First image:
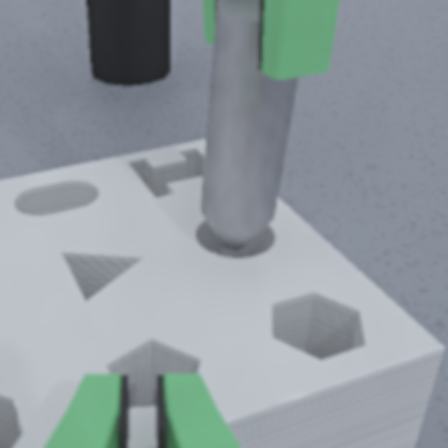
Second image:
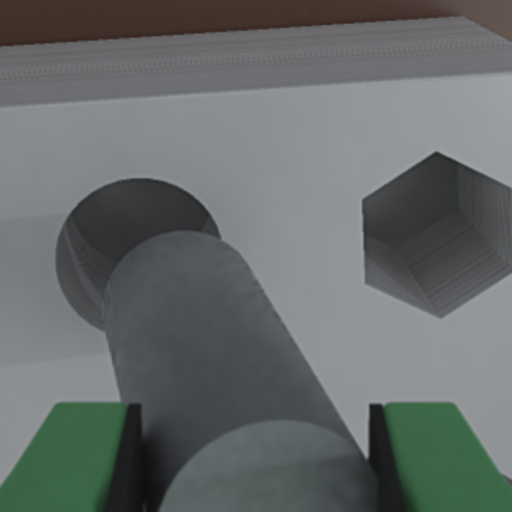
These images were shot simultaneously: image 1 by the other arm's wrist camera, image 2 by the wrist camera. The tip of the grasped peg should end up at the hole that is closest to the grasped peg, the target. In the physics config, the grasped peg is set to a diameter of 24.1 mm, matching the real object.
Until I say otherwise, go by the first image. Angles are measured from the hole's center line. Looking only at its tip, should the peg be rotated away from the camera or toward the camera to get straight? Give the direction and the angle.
Toward the camera, 5.6°
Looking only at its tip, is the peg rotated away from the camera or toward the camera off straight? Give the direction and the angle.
Away from the camera, 5.6°
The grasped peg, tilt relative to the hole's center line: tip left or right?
left
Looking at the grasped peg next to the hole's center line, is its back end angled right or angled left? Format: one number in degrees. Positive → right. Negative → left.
2.9
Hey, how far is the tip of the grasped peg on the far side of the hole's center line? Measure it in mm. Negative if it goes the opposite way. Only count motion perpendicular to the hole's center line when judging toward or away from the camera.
-5.5
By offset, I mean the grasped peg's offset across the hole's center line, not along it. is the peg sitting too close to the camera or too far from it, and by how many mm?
too close to the camera, 5.5 mm
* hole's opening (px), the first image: (235, 234)
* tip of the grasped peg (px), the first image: (233, 242)
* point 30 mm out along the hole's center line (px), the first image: (239, 157)
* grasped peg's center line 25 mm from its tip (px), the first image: (241, 181)
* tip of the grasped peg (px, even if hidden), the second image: (169, 276)
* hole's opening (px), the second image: (139, 259)
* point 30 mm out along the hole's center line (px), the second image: (139, 326)
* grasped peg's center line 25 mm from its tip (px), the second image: (191, 331)
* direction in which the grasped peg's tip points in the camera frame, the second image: [-0.19, -0.19, 0.96]
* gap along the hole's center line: 0.6 mm
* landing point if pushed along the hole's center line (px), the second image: (169, 275)
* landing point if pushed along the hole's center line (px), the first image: (233, 243)
